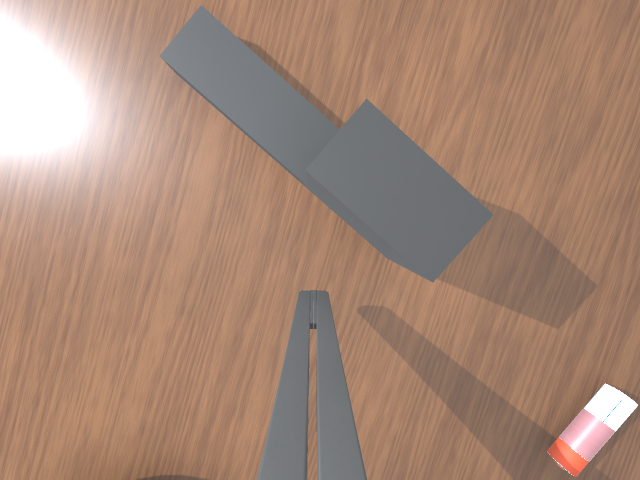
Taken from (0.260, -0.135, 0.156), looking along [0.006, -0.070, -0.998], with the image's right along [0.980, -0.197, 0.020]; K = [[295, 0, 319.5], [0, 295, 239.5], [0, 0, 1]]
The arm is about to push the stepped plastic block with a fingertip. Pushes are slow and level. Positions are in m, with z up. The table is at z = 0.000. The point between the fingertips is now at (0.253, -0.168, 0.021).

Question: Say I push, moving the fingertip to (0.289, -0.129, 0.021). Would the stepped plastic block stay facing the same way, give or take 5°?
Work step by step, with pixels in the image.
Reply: The push goes from (313, 292) to (374, 195).
In the image, it goes mostly up.
The center of mass is at (339, 168).
The push's line passes right of the center of mass.
Pushing up, right of the center of mass, turns it counterclockwise.
Answer: No.

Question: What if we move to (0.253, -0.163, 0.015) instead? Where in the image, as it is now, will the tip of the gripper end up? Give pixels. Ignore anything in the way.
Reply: (311, 281)

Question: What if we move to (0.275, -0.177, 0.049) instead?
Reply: (376, 324)

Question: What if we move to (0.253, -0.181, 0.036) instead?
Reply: (319, 333)

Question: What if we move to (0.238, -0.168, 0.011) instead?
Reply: (284, 293)

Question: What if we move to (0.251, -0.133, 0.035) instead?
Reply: (293, 219)
